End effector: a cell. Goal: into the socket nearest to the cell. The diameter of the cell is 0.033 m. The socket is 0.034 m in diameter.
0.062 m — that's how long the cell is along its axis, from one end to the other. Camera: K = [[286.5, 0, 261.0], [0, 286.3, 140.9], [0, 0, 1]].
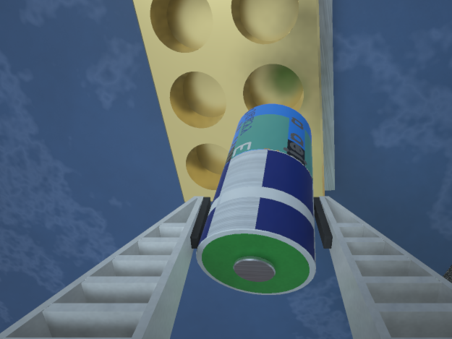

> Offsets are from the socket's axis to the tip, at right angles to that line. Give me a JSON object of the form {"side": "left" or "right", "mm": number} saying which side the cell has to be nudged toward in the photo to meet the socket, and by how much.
{"side": "left", "mm": 6}

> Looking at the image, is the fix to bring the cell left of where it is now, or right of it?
The fix is to bring it left.

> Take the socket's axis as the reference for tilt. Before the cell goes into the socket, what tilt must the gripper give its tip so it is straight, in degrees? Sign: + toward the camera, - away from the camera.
-13°

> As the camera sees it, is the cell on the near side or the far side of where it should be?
the far side
